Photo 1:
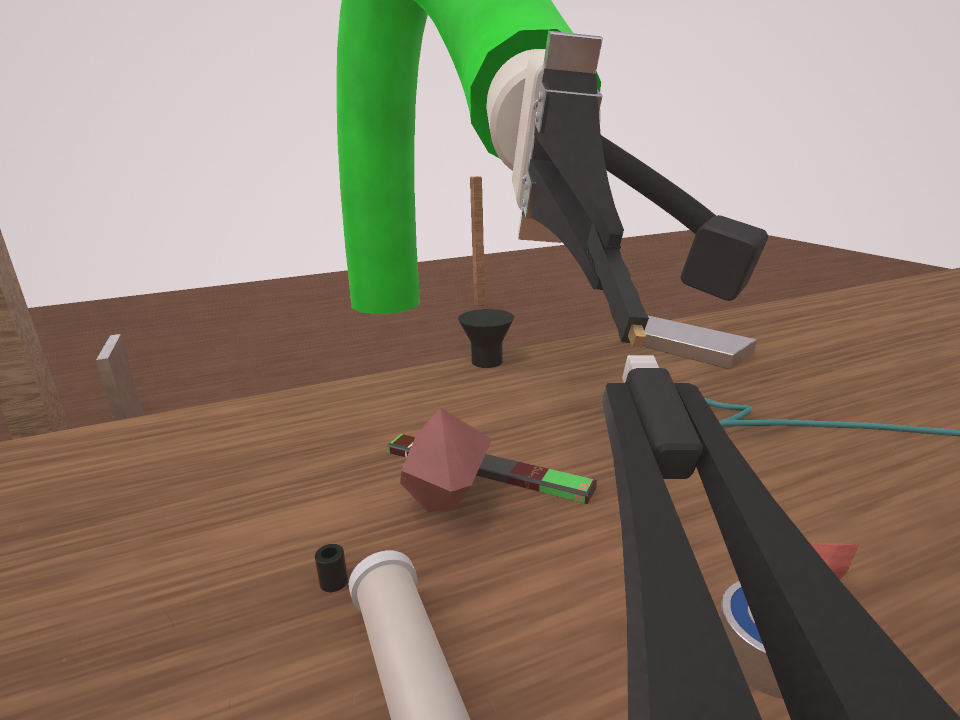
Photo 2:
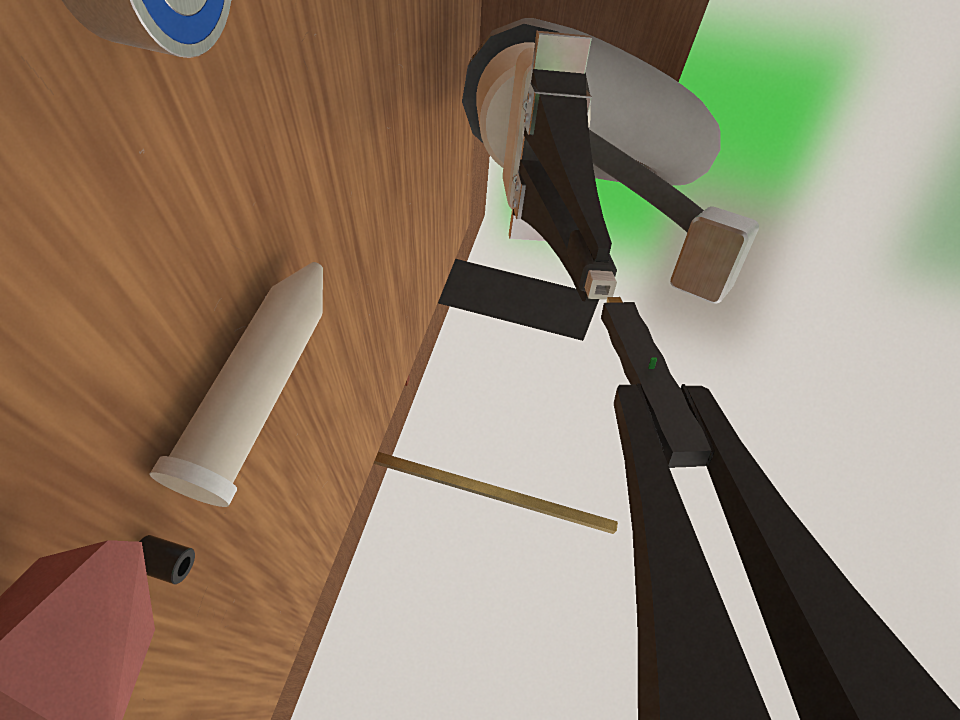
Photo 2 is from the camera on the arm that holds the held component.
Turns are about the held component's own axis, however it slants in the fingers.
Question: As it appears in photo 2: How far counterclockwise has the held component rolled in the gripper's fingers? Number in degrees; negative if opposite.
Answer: 0
